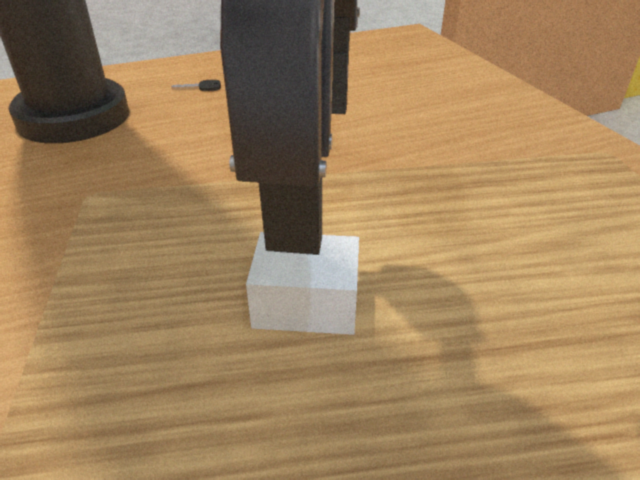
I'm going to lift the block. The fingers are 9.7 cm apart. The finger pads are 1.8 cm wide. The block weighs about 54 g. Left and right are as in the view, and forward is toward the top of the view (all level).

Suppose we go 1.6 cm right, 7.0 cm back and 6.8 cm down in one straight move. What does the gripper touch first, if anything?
The block
